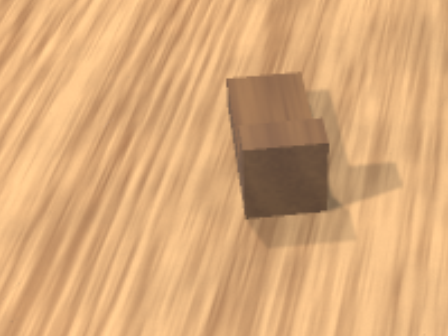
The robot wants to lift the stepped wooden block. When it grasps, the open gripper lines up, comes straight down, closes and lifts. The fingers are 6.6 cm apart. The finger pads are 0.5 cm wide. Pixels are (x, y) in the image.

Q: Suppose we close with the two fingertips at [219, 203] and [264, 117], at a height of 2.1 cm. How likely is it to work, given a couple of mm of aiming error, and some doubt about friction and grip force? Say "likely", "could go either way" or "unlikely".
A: unlikely
